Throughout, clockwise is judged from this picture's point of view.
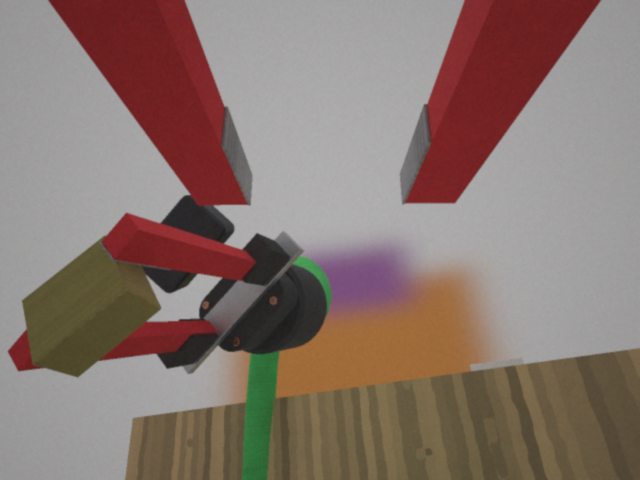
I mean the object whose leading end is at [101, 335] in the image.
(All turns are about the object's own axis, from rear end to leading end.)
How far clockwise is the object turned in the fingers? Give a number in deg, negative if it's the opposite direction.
12.5
